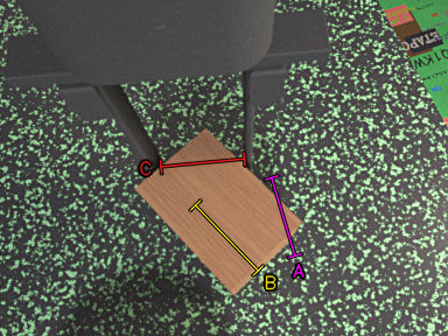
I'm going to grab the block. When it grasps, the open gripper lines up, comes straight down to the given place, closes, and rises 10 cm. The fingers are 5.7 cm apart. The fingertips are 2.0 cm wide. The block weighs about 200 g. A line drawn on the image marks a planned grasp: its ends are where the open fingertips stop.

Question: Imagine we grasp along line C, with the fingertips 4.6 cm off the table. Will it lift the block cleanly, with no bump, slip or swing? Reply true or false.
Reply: false
